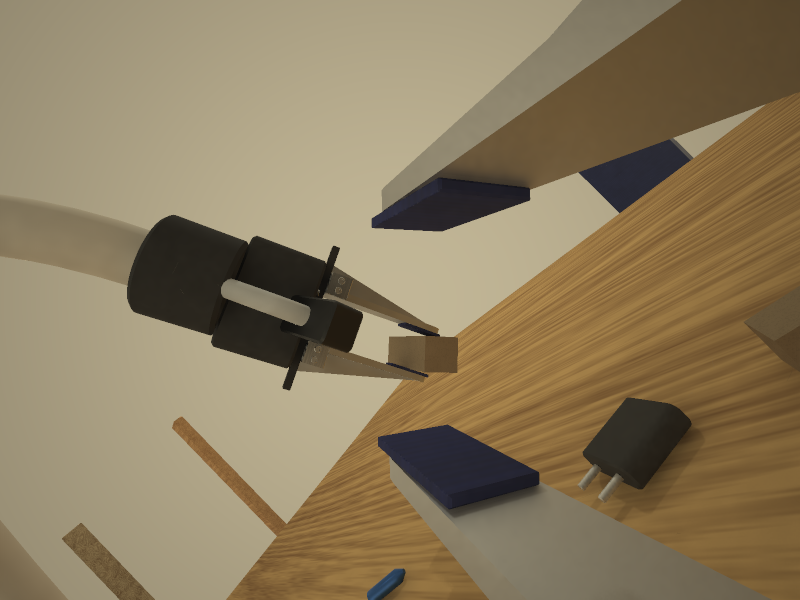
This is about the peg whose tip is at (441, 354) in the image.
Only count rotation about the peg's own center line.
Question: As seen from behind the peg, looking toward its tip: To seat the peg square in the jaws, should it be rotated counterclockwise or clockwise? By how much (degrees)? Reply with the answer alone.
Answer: Counterclockwise, 16°
